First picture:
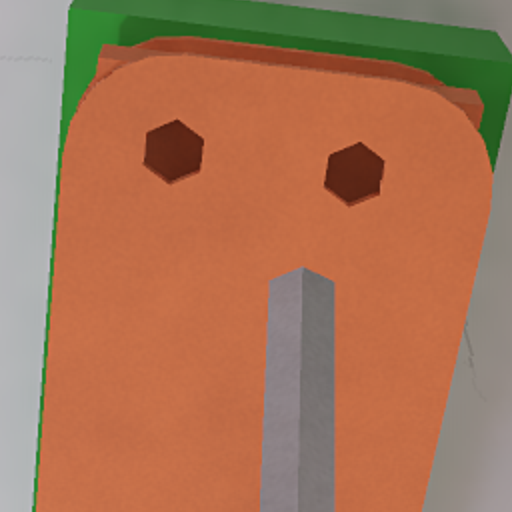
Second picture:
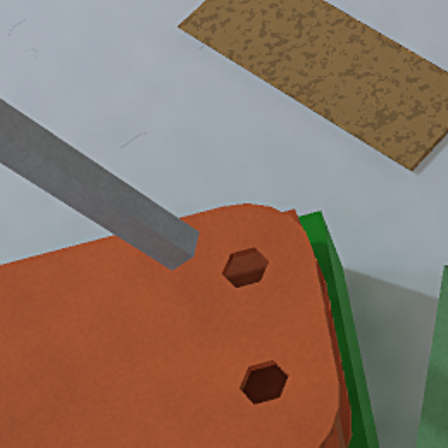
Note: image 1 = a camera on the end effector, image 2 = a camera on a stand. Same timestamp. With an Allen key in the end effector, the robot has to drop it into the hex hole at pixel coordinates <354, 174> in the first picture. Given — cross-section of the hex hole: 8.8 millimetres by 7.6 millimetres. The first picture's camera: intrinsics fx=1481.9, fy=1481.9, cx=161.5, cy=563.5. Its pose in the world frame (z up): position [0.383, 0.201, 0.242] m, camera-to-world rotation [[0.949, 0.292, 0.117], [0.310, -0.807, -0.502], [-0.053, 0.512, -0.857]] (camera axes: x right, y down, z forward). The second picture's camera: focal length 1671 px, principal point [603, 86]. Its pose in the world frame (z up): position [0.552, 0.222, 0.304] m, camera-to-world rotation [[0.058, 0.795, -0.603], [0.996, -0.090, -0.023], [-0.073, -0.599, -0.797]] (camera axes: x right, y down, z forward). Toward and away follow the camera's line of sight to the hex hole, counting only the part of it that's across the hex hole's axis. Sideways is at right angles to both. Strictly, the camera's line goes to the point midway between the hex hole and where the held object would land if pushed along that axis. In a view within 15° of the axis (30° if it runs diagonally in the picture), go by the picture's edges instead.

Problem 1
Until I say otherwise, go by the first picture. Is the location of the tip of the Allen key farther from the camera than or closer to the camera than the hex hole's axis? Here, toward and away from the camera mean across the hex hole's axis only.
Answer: farther
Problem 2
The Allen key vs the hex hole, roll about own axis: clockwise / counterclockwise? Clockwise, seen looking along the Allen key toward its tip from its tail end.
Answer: counterclockwise
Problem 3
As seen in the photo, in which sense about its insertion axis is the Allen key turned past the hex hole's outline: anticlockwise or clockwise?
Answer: anticlockwise
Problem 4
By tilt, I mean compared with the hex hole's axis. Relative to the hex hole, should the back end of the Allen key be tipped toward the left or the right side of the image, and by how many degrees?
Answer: Toward the right side, 5 degrees
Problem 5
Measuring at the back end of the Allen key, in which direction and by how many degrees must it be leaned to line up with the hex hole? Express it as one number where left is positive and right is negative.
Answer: -5°
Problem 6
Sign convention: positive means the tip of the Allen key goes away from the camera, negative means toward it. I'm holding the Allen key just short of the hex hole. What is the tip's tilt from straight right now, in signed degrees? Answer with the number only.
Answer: -20
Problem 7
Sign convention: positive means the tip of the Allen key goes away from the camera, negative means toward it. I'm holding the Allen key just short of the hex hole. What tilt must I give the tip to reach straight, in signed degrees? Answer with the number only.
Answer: 20
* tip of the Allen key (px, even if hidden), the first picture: [301, 292]
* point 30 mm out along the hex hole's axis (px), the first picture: [370, 250]
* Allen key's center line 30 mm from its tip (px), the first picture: [297, 491]
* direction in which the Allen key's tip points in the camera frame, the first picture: [0.07, -0.78, 0.63]
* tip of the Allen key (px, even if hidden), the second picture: [179, 247]
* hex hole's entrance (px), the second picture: [264, 382]
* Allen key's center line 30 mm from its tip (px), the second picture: [55, 166]
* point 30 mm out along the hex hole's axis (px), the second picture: [219, 295]
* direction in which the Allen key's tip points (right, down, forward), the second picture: [0.40, 0.46, 0.79]
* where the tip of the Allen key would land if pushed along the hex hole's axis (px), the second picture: [234, 351]
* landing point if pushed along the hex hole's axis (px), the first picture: [293, 199]
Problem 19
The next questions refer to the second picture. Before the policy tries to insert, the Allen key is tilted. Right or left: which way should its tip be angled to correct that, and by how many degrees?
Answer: Left, 20 degrees
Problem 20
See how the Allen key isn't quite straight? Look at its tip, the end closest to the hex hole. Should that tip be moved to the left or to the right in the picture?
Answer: Left
